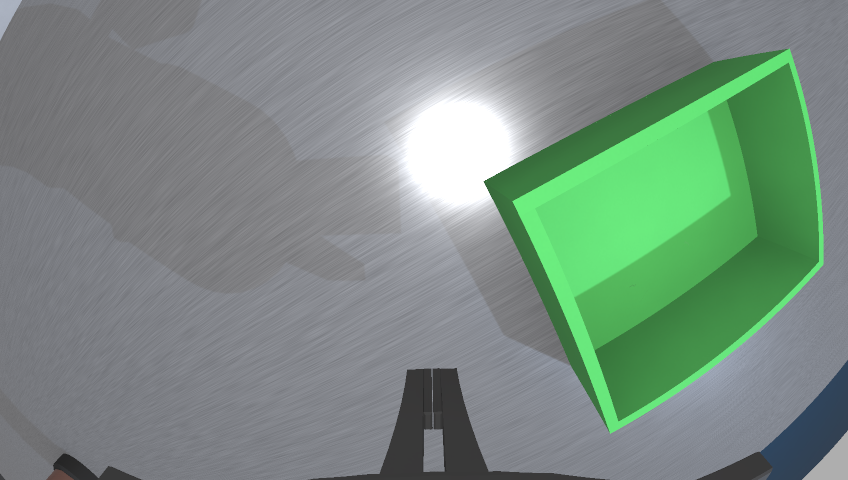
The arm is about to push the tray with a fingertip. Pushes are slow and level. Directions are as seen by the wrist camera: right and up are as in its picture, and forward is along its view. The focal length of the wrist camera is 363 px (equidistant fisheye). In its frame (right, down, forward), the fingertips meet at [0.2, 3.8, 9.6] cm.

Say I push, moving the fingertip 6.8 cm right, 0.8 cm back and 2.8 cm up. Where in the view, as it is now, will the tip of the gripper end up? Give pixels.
[667, 273]

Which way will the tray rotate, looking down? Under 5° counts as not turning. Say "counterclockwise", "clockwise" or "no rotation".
no rotation
